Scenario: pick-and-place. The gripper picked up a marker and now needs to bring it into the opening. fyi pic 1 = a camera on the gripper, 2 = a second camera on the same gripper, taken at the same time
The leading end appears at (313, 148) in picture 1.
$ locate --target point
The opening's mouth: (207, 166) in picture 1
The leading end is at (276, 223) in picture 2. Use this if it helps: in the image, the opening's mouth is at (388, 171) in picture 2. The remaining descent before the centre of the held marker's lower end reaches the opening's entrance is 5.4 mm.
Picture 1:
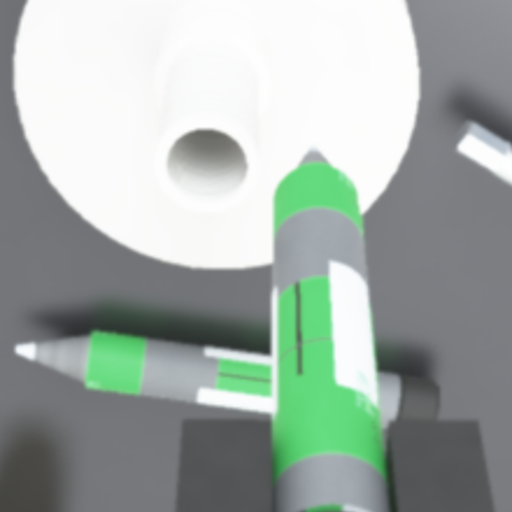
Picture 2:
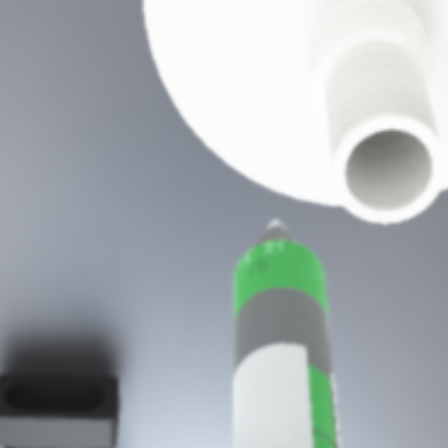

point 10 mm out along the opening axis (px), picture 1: (204, 195)
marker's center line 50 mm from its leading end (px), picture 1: (321, 324)
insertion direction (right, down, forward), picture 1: [0.00, -0.68, 0.73]
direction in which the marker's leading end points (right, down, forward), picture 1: [0.00, -0.68, 0.73]
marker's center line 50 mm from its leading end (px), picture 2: (284, 408)
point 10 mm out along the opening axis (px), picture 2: (394, 201)
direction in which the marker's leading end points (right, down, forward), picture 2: [0.00, -0.68, 0.73]
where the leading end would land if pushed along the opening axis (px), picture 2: (275, 207)
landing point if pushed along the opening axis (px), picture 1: (312, 132)
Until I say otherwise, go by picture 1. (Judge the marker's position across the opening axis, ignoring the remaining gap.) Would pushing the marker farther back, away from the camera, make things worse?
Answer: No
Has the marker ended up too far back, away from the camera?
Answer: No
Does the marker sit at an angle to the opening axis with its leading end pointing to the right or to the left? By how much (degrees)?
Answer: 0°
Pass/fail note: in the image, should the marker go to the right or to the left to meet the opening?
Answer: To the left
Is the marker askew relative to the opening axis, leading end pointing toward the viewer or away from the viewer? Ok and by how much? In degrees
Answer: 0°
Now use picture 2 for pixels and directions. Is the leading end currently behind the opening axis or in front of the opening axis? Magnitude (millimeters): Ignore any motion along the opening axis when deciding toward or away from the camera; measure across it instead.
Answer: behind, 3.5 mm
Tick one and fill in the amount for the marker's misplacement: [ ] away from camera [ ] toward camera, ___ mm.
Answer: Away from camera, 3.5 mm
